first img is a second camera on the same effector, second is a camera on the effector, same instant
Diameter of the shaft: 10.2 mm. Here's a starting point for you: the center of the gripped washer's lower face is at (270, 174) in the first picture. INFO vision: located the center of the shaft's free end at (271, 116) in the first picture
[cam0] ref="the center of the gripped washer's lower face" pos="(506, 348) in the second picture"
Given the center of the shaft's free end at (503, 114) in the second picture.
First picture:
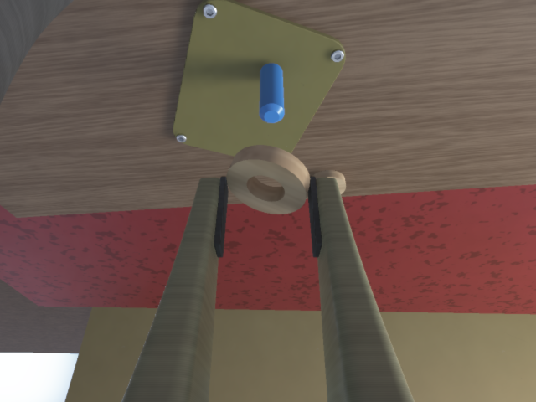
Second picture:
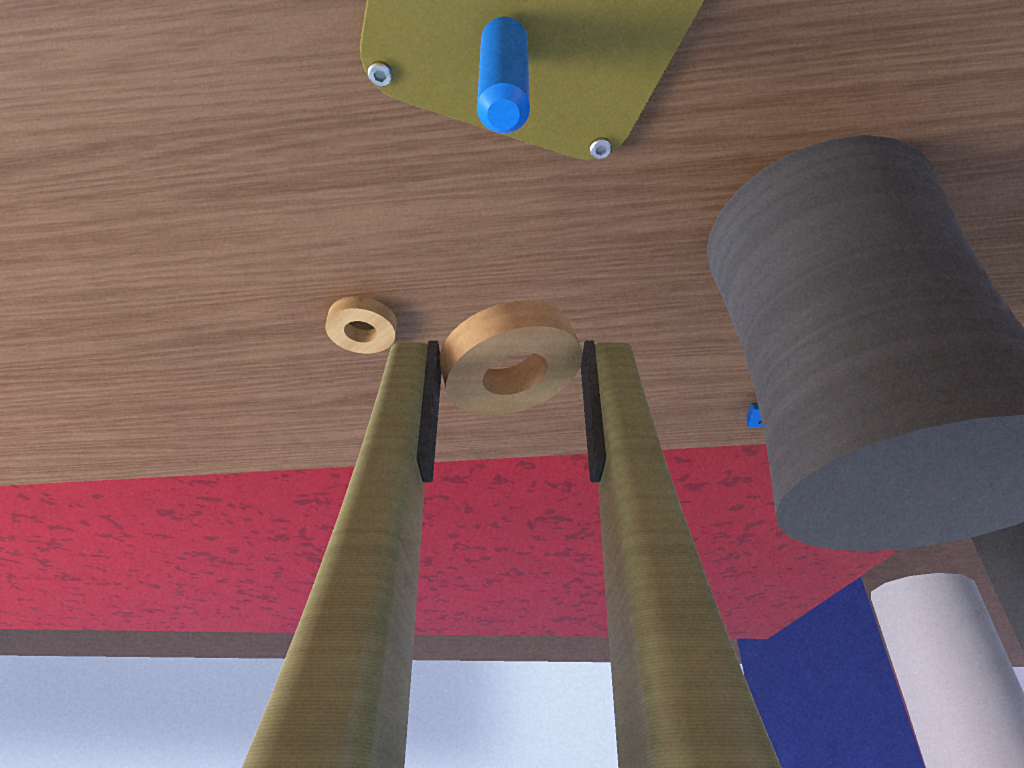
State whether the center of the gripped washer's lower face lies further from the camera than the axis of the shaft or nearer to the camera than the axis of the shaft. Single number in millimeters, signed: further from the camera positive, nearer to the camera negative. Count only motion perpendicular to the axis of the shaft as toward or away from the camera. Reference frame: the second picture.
17
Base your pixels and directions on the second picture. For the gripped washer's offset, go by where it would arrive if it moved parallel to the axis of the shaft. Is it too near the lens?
No
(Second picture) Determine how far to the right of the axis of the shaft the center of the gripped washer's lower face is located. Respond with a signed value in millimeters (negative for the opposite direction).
1
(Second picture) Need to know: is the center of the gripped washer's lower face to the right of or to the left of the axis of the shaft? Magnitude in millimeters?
right, 1 mm
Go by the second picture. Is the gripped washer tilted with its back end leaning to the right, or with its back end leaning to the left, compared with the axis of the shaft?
right
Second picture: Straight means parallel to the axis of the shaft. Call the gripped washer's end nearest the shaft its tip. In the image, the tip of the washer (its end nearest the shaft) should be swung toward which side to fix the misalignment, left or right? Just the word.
right
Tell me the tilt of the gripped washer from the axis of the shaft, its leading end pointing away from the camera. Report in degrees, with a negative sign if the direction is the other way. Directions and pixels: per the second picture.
-1
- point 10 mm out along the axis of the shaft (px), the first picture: (271, 134)
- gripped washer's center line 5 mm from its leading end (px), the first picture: (266, 187)
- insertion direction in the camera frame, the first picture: [0.00, -0.81, 0.58]
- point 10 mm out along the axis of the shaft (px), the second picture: (503, 145)
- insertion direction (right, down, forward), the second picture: [0.00, -0.81, 0.59]
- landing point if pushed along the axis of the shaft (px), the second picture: (507, 188)
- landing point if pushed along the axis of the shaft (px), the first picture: (270, 81)
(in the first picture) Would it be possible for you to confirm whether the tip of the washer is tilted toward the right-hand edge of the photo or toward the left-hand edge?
It is tilted toward the right-hand edge.
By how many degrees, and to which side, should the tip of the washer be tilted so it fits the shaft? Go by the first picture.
16° to the left
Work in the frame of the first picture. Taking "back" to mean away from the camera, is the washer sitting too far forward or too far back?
too far forward
